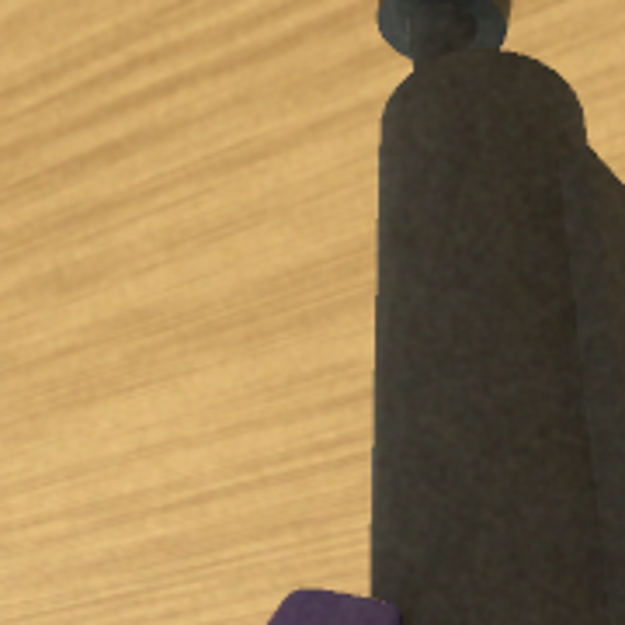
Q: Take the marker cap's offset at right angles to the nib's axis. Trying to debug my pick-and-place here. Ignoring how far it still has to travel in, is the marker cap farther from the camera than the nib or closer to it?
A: Farther
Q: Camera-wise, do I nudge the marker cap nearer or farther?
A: nearer
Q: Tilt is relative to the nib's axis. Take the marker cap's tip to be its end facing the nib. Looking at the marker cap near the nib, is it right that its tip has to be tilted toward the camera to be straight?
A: Yes
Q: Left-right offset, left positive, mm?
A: -4 mm
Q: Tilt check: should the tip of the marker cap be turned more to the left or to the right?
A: right
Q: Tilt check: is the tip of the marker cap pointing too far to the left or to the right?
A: left
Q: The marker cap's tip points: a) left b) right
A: a
